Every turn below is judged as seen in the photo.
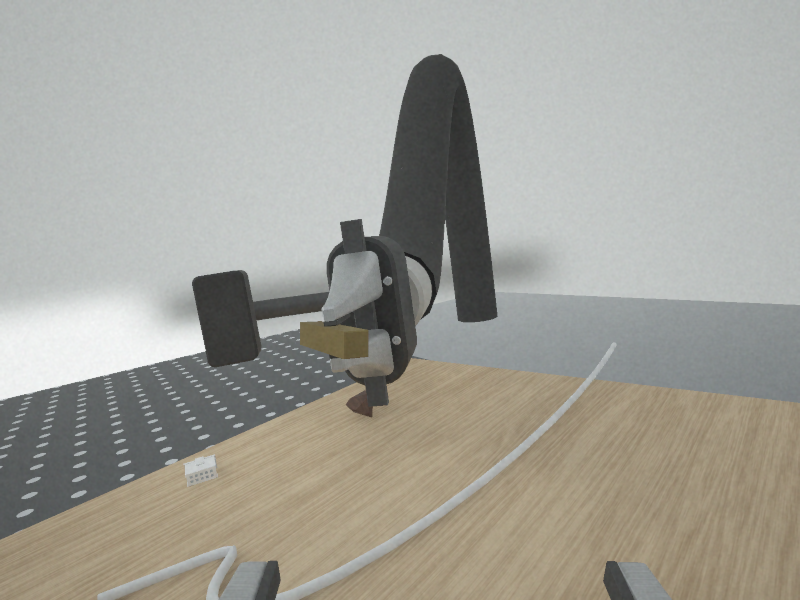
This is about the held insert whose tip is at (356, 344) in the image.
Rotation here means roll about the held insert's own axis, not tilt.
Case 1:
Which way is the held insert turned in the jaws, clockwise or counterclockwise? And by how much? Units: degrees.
clockwise, 10 degrees
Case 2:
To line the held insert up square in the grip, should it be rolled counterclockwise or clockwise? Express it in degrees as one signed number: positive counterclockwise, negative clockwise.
10
